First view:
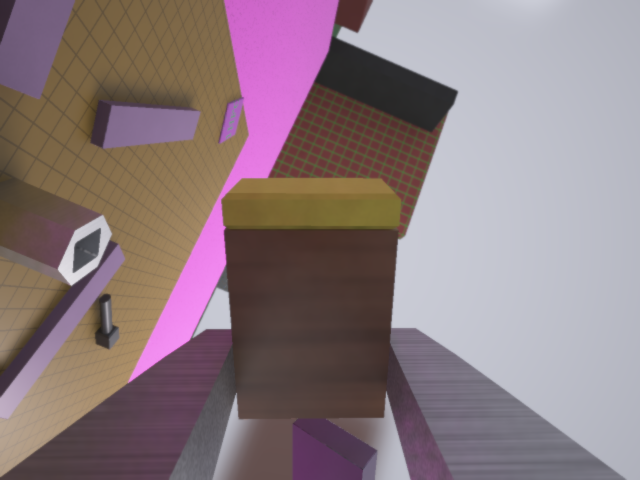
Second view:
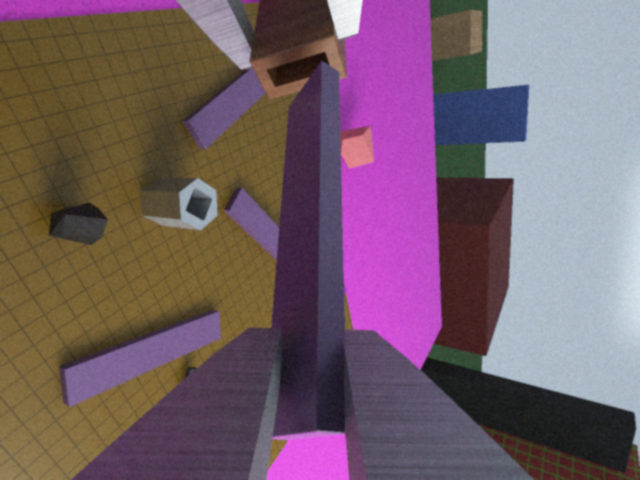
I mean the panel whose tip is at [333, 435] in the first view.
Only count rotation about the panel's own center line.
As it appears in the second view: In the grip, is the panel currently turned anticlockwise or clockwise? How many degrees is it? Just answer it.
Clockwise, 31.7°

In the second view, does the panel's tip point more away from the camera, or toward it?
Away

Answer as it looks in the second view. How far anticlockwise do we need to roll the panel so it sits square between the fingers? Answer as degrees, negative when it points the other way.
31.7
